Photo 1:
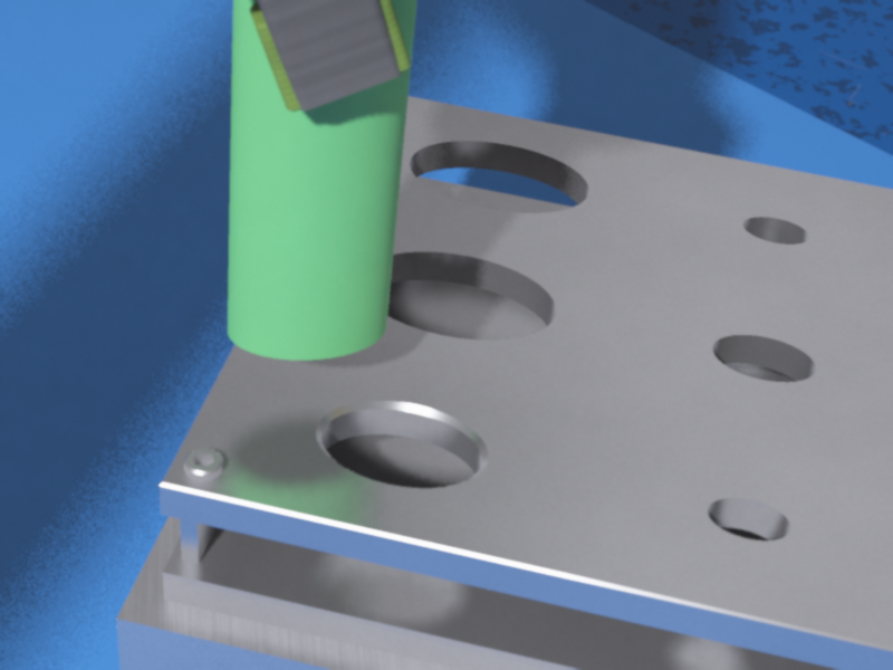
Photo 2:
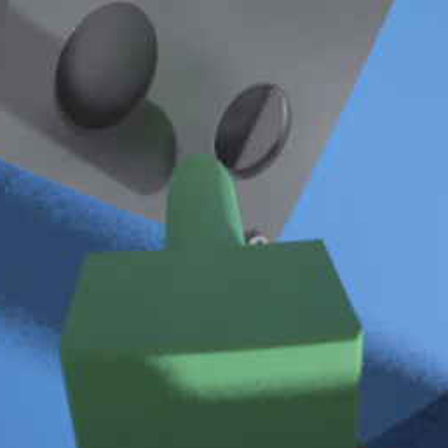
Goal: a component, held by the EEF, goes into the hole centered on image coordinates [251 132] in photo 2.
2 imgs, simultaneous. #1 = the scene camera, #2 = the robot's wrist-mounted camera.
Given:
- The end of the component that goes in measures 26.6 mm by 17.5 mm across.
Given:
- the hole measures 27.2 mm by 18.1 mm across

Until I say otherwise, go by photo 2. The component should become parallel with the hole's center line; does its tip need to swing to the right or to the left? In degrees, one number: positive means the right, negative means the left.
-2
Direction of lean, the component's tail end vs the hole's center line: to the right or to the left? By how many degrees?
Left, 2 deg
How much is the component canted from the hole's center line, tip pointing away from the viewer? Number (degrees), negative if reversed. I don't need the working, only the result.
2
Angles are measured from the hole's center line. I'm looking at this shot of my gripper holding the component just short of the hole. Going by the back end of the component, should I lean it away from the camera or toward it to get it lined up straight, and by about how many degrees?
Away from the camera, 2°
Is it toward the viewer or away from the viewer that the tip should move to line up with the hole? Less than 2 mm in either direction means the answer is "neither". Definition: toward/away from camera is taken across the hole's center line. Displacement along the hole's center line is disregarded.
Toward
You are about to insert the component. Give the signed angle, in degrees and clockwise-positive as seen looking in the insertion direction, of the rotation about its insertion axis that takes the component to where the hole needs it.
+27°
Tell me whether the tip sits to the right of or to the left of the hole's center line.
Left
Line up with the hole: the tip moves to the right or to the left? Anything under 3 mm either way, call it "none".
Right
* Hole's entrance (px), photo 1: [402, 443]
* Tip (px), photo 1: [307, 327]
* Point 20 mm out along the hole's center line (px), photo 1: [411, 351]
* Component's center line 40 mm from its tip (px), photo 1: [319, 114]
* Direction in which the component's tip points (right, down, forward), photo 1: [-0.10, 0.80, 0.59]
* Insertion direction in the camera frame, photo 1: [-0.09, 0.77, 0.63]
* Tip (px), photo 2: [201, 202]
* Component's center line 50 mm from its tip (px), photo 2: [207, 294]
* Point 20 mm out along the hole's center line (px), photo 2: [262, 154]
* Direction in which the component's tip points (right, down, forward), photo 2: [-0.05, -0.19, 0.98]
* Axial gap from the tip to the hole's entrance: 14.1 mm
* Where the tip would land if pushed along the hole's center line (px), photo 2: [198, 183]
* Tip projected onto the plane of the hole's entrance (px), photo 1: [305, 391]
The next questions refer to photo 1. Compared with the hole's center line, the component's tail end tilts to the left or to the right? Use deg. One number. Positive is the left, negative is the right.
-1
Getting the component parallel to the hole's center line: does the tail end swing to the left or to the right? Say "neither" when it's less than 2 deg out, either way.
neither
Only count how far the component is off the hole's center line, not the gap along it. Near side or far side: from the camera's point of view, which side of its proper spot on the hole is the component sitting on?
Far side
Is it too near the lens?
No
